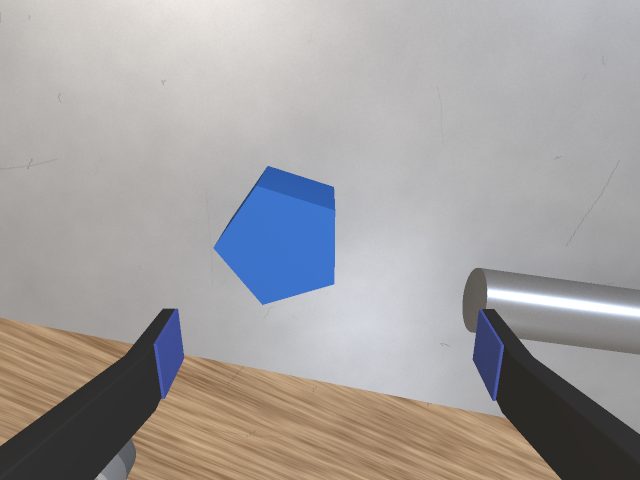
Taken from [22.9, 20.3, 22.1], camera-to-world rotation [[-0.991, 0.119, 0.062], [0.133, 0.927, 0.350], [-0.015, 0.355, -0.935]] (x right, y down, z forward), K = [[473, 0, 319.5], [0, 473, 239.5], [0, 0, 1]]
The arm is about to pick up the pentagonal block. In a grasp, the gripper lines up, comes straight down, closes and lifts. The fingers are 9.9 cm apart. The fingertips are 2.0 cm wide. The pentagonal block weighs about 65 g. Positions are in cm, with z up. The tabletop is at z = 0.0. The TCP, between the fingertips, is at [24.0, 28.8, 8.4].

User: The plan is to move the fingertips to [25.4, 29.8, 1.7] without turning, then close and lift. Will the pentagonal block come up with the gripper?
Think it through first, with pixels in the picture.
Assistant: Open fingertips: [198, 279] and [406, 279]
Their height above the table: 1.7 cm
Way in: clear.
The fingers overlap it by 2.1 cm from their tips.
They meet a corner or a slope.
That's too steep for friction to hold.
Answer: No.

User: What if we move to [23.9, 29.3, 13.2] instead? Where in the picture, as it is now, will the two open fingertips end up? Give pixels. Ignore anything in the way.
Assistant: [132, 456] and [538, 459]

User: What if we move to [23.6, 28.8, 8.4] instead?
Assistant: [194, 332] and [488, 333]

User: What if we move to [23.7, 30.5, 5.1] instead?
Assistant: [221, 326] and [461, 326]
